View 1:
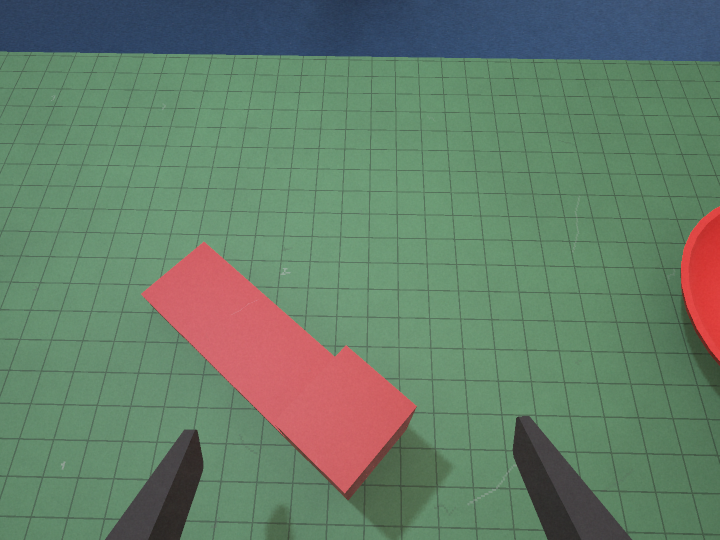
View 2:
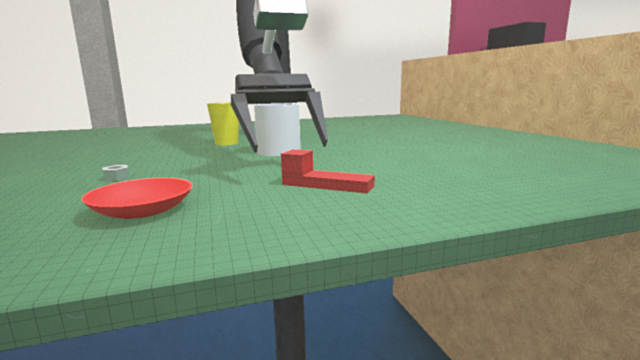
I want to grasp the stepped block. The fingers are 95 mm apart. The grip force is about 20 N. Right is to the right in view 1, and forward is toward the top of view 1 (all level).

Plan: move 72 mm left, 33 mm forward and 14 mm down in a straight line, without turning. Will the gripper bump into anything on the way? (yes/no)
yes
